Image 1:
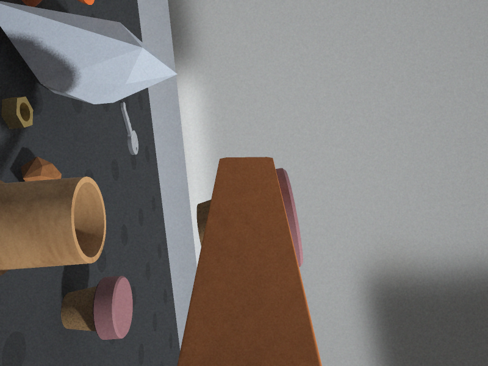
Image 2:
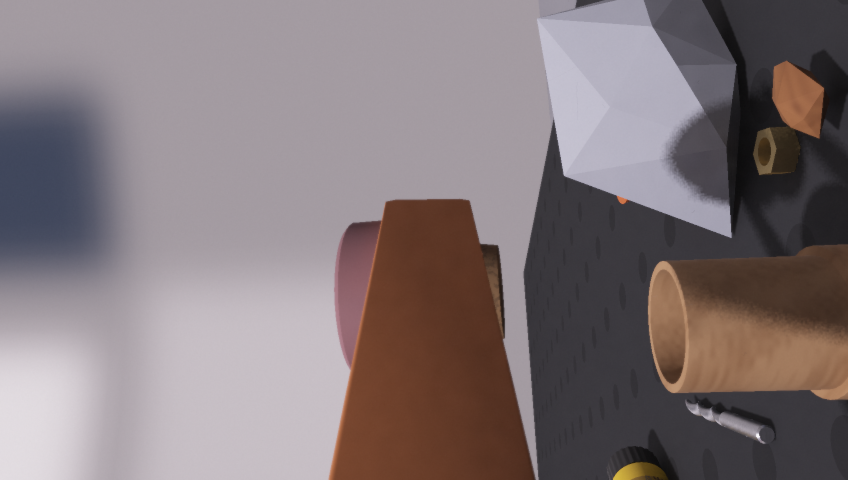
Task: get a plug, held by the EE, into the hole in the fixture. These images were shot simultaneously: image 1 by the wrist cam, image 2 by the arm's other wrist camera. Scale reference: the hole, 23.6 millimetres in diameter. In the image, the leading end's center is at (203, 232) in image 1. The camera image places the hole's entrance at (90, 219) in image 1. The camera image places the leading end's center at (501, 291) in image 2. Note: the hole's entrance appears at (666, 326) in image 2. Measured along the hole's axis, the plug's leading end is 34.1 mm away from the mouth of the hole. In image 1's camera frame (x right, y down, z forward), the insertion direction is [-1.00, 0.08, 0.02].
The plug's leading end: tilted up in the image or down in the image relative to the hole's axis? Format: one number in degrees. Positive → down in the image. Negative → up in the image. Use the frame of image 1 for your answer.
5

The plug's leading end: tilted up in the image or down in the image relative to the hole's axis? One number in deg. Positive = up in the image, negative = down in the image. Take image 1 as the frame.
-5

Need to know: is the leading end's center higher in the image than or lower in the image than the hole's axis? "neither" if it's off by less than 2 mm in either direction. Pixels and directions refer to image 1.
lower

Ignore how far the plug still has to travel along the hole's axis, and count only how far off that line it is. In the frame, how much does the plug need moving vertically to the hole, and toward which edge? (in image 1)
6.8 mm, toward the top edge

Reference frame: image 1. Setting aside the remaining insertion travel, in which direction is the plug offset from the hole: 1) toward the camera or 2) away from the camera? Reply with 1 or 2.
2

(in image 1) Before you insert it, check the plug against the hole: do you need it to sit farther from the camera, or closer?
Closer

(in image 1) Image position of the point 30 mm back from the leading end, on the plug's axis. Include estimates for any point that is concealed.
(292, 216)

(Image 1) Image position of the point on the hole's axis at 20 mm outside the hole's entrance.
(153, 214)

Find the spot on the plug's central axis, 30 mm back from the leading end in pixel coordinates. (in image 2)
(357, 300)

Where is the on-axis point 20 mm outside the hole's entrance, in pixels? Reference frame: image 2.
(569, 328)

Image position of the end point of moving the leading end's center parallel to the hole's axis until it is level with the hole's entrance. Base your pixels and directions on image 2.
(673, 285)

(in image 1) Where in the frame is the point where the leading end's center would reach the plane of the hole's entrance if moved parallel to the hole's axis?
(101, 239)
